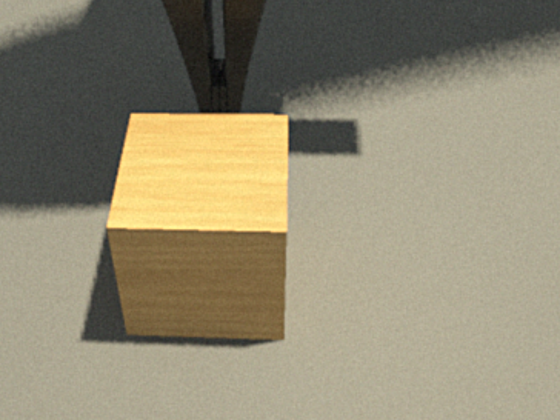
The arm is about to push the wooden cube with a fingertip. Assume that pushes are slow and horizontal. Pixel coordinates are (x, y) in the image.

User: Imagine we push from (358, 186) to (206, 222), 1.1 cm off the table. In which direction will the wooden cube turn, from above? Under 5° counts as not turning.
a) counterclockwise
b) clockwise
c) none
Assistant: a

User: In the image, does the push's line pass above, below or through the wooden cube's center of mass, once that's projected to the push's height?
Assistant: Above it

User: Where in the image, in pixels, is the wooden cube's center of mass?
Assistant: (206, 225)

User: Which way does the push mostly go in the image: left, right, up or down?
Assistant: left
